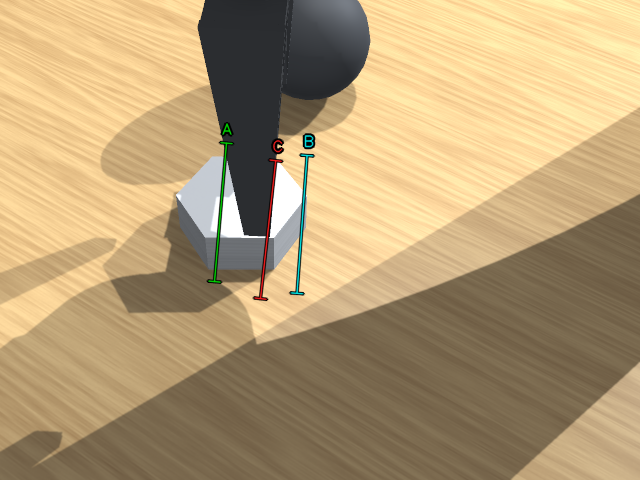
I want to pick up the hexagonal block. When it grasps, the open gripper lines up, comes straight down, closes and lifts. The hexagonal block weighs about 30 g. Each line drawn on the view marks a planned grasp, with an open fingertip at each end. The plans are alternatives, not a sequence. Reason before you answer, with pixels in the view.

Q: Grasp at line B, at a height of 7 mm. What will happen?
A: Open fingertips: [297, 293] and [307, 155]
Way in: clear.
The fingers overlap it by 12 mm from their tips.
They only catch its edge, so the first finger pushes it aside.
Answer: A finger catches its edge, and pushes it aside.

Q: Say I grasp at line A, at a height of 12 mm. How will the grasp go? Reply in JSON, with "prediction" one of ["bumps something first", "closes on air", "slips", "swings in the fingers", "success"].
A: Open fingertips: [226, 143] and [214, 281]
Way in: clear.
The fingers overlap it by 7 mm from their tips.
Width at the pads: 44 mm
Once gripped, the pads press on it head-on.
Weight: about 30 g
Center of mass: [242, 211], 9 mm horizontally from the middle of where it's gripped
The pads can hold that.
Answer: {"prediction": "success"}
